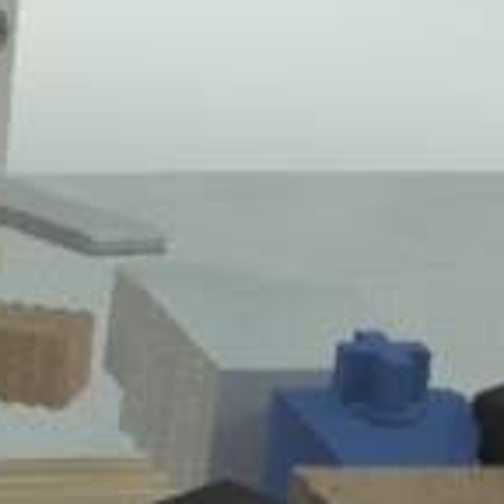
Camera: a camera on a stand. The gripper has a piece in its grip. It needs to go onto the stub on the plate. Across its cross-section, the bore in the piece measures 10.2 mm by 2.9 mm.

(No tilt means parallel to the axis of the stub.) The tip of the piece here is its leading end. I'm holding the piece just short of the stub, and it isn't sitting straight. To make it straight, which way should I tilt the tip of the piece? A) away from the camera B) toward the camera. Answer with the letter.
B
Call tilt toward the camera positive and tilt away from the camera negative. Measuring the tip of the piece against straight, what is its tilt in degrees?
-12°
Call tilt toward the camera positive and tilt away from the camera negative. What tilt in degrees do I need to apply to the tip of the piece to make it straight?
+12°
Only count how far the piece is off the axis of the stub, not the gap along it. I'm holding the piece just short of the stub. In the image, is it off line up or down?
down
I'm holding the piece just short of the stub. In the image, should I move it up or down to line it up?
up
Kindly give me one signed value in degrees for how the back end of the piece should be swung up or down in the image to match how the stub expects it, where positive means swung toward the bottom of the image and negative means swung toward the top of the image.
-13°
